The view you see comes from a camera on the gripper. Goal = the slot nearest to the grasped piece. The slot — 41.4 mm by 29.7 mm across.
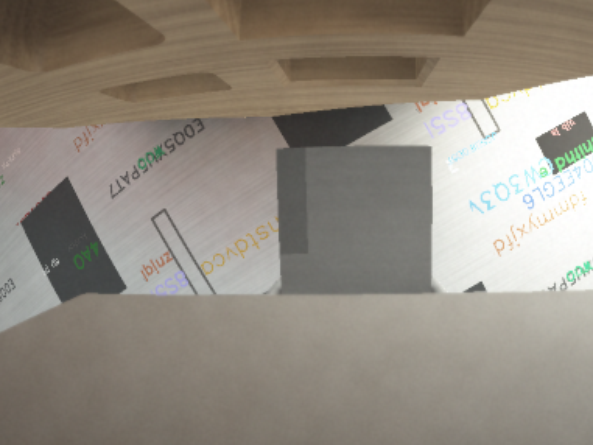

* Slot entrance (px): [352, 73]
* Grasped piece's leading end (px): [354, 150]
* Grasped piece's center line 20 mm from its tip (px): [355, 219]
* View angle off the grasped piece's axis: 85°
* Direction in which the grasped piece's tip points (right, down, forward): [-0.02, -0.98, -0.19]
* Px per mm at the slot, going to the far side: 0.9
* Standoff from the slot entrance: 23.4 mm
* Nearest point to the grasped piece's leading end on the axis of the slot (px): [354, 150]
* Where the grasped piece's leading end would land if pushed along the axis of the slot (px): [352, 73]
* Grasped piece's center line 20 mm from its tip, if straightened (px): [355, 219]
